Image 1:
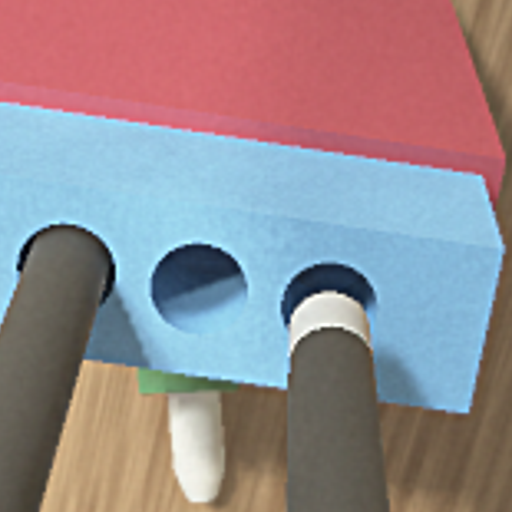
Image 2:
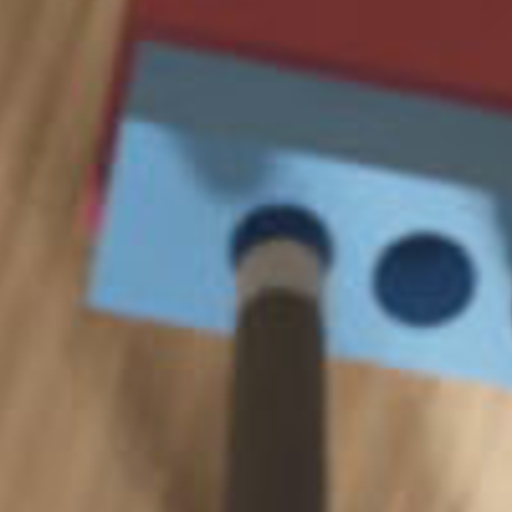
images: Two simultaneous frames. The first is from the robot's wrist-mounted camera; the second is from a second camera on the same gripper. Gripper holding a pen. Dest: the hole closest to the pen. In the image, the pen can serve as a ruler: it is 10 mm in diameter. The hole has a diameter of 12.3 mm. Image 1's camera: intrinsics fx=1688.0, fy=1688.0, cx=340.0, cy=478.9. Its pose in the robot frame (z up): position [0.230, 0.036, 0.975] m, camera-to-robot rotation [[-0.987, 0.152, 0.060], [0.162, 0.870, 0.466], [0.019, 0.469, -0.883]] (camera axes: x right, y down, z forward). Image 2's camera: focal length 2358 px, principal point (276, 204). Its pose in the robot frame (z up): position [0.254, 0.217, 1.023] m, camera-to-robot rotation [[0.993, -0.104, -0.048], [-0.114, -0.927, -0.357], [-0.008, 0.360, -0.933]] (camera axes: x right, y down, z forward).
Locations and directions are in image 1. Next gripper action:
Swing the pen's tail end 3 deg further from the camera, pivoting on its leading end. Then guide it straight in.

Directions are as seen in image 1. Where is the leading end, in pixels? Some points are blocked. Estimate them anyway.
(329, 328)

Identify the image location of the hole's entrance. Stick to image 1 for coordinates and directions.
(329, 308)

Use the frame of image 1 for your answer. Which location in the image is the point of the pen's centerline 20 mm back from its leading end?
(332, 390)

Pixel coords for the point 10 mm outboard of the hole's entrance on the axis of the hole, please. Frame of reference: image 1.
(330, 339)

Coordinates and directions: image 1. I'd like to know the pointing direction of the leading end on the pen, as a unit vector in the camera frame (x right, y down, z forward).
[-0.02, -0.43, 0.90]

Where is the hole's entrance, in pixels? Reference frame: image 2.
(281, 251)

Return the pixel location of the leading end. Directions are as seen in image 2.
(281, 278)

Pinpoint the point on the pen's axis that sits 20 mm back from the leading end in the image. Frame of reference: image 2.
(279, 361)

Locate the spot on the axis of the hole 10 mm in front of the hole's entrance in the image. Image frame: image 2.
(280, 286)

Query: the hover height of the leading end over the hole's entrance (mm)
7.1

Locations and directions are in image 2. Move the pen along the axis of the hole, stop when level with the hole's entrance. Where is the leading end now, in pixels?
(281, 253)

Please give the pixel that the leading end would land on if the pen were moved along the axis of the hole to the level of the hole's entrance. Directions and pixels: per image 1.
(328, 306)
